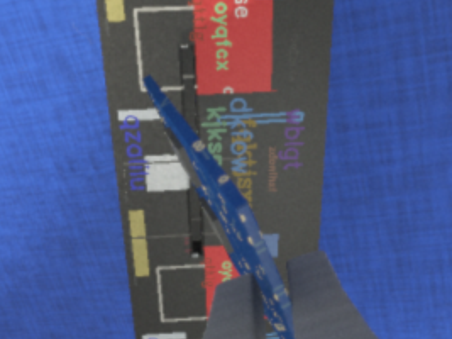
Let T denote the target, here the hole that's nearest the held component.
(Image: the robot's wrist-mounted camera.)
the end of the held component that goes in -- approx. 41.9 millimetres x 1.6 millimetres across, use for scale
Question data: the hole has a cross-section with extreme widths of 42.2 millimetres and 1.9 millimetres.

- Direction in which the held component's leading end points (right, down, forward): [-0.34, -0.51, 0.79]

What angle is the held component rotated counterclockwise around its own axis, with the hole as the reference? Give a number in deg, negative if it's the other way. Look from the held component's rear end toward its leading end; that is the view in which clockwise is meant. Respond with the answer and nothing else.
21

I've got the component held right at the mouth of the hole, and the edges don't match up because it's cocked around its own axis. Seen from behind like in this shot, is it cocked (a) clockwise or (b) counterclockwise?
b

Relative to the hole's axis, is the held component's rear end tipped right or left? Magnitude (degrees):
16° right

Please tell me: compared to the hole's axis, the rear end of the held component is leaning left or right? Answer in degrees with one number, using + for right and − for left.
16
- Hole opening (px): (193, 160)

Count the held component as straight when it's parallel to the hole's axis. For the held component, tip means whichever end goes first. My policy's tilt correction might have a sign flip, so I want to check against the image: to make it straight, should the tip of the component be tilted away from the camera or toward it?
The tip should be tilted away from the camera.

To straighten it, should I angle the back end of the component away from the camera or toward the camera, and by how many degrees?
Toward the camera, 3 degrees
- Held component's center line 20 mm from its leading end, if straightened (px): (199, 237)
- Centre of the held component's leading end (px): (194, 177)
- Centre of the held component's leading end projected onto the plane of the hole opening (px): (193, 160)
